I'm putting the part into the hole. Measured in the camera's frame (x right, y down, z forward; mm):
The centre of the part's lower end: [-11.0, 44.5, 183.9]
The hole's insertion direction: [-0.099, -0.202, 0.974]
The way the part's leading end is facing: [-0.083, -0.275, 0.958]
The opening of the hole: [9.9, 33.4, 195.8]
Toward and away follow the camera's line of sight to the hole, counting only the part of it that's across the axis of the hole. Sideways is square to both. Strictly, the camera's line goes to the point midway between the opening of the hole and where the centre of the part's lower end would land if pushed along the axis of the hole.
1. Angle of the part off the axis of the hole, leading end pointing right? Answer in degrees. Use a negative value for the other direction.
1.8
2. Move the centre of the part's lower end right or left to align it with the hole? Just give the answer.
Right
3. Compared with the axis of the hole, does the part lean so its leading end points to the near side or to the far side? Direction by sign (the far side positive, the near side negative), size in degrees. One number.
-4.0
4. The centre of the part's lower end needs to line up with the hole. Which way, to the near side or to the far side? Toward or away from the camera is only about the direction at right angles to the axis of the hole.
Near side
